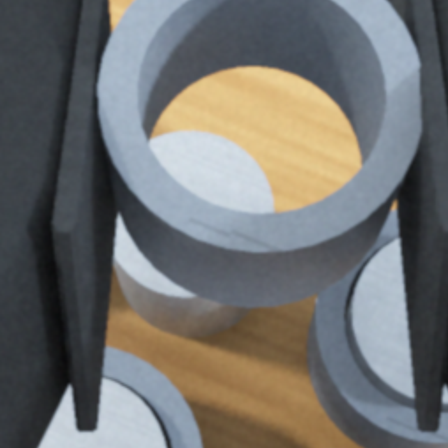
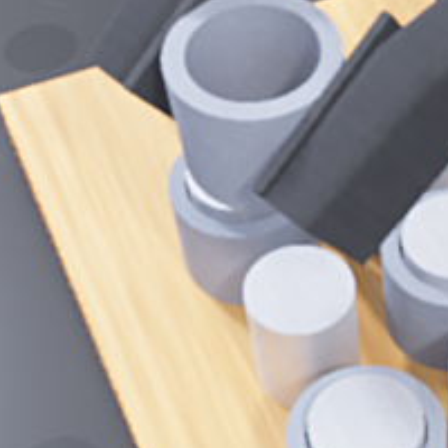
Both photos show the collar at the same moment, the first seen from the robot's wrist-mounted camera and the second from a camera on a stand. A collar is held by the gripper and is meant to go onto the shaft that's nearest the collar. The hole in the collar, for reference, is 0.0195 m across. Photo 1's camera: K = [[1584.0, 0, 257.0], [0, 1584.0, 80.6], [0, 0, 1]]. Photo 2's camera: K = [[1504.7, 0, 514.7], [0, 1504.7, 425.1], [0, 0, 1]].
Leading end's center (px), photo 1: [253, 168]
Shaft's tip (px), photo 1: [188, 212]
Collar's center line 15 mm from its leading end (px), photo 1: [259, 114]
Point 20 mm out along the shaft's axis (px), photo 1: [184, 158]
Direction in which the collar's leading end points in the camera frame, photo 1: [-0.03, 0.34, 0.94]
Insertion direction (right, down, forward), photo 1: [-0.02, 0.33, 0.94]
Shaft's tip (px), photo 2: [299, 289]
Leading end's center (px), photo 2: [269, 150]
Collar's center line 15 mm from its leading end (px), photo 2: [257, 79]
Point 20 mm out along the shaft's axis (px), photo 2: [288, 211]
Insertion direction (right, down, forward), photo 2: [-0.04, 0.53, 0.85]
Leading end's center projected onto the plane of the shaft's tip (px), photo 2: [284, 257]
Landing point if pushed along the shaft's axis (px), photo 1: [249, 239]

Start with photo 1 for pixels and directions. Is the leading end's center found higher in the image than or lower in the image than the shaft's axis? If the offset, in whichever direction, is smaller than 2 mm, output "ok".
Lower

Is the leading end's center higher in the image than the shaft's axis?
No

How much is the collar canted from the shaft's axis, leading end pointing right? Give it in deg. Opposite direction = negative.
-1
